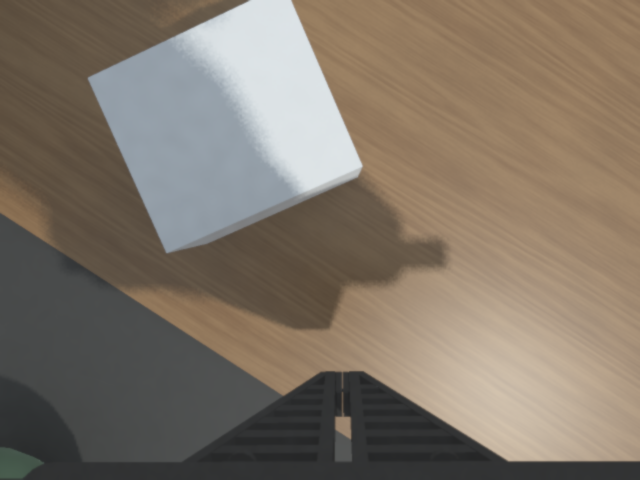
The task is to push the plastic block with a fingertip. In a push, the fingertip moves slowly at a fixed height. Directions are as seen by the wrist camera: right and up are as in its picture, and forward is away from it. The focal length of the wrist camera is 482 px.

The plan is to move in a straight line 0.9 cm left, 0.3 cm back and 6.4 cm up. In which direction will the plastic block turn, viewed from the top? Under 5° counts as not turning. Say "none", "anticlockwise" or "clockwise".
anticlockwise
